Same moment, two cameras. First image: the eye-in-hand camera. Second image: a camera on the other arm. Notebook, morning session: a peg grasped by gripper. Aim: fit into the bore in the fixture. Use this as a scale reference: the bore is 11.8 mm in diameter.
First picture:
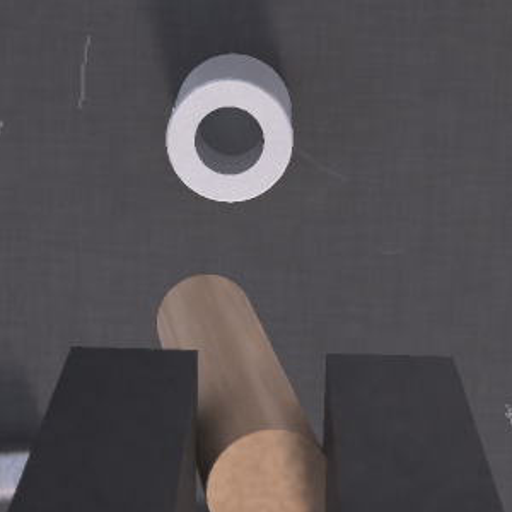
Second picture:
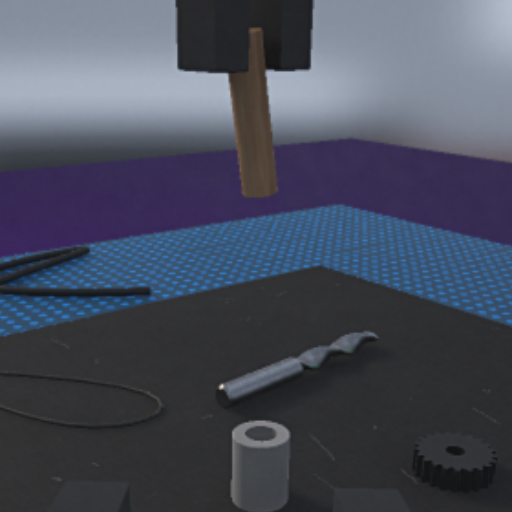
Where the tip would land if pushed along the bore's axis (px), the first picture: (227, 162)
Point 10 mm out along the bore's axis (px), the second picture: (261, 409)
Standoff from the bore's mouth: 85.7 mm
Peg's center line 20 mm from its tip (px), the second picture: (253, 127)
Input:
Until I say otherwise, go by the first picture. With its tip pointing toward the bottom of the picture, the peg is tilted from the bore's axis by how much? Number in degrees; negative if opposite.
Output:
0
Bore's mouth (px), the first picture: (229, 141)
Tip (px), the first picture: (205, 320)
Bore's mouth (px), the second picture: (261, 433)
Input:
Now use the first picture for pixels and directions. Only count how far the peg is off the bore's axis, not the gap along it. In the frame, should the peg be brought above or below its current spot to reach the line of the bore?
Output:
Above
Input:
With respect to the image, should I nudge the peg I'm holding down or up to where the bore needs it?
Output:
up
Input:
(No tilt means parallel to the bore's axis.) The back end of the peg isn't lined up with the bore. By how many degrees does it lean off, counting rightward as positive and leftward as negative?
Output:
+10°
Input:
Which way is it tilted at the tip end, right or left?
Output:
left
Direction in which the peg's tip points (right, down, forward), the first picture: [-0.16, -0.26, 0.95]
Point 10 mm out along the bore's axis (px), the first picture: (227, 153)
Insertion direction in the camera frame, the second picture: [-0.01, 0.89, 0.45]
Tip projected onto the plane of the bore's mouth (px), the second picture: (255, 429)
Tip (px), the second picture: (260, 192)
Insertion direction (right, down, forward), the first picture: [0.00, -0.25, 0.97]
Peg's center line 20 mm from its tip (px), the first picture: (228, 381)
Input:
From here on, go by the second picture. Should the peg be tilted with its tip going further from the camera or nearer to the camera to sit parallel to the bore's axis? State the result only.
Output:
Nearer
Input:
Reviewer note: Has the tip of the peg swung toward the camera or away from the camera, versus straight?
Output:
The tip has swung 6° away from the camera.
